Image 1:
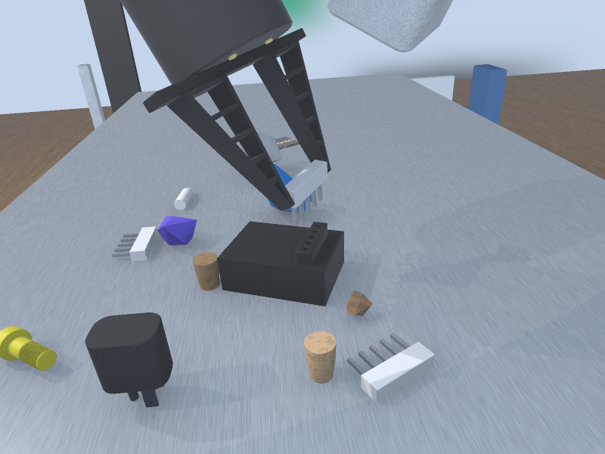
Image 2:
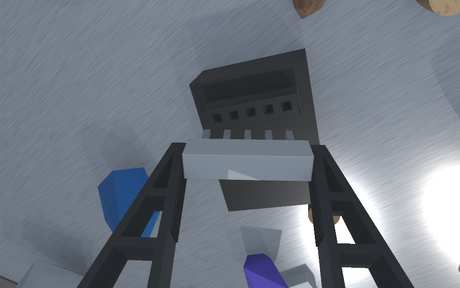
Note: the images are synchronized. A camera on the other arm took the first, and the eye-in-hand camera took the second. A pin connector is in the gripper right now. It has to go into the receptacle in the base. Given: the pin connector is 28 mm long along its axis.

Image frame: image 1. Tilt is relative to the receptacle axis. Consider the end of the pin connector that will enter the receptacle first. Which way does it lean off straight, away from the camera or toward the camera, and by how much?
Away from the camera, 6.7°
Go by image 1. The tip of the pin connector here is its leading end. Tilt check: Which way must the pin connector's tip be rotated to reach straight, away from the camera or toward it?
The tip must be rotated 6.7° toward the camera.
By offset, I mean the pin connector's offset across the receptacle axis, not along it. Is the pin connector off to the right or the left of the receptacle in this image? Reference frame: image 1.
The left
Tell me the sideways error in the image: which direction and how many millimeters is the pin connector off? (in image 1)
Left, 2 mm
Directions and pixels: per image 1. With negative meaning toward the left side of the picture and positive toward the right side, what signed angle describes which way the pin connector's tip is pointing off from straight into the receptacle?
+2.5°
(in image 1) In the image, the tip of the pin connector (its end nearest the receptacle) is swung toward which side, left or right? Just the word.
right
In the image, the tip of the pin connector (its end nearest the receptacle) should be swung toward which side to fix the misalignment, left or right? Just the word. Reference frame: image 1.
left
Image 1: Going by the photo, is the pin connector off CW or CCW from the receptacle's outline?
It's off 13.8° CW.
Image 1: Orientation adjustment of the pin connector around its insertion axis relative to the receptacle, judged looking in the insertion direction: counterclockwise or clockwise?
counterclockwise
